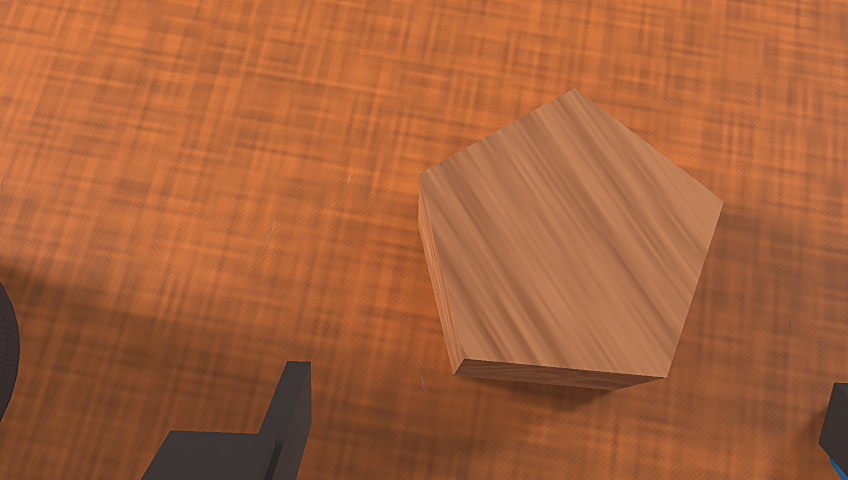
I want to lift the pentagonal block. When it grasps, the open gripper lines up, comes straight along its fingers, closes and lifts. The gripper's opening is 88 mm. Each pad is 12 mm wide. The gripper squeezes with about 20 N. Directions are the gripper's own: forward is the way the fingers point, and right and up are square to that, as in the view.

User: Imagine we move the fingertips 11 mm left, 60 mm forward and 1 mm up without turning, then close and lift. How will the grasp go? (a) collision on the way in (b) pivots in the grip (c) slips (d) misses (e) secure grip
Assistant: a

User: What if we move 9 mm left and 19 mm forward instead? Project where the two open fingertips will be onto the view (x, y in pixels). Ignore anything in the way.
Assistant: (279, 338) and (724, 355)
